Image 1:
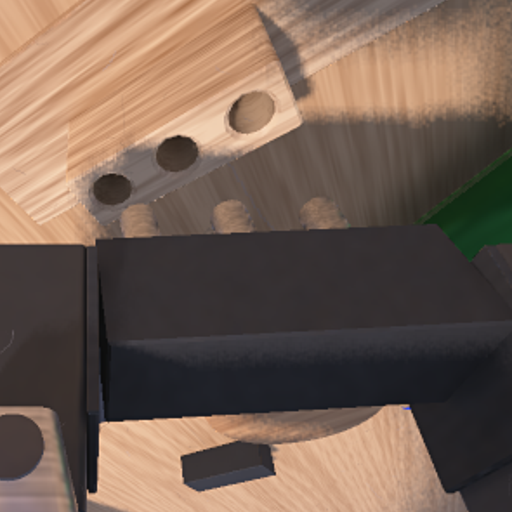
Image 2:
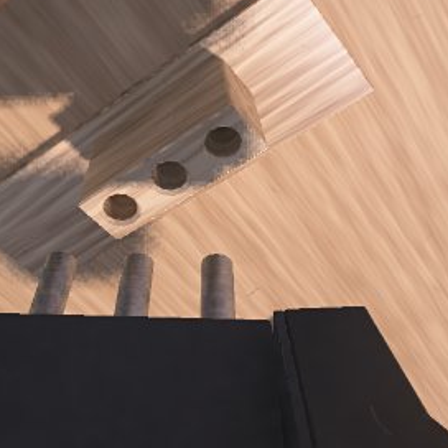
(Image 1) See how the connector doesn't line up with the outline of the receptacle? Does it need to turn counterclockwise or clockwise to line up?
counterclockwise

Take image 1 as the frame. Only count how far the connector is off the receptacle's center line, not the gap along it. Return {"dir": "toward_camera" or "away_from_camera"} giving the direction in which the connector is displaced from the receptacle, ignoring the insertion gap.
{"dir": "toward_camera"}

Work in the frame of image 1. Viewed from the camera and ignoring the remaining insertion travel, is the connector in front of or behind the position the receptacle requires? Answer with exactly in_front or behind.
in_front

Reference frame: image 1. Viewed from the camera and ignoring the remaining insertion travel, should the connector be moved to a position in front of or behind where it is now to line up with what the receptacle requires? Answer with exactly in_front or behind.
behind

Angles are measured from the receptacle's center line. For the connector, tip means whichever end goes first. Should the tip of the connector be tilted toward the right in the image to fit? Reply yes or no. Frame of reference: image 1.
yes

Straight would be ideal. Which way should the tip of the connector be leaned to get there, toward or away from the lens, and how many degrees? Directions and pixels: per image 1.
Toward the lens, 5°

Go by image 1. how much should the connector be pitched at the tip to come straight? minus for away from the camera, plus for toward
+5°

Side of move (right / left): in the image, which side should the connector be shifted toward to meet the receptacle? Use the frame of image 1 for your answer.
Left

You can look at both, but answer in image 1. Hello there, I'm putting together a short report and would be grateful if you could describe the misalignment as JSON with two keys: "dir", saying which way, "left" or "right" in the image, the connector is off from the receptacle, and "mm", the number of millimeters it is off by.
{"dir": "right", "mm": 5.3}
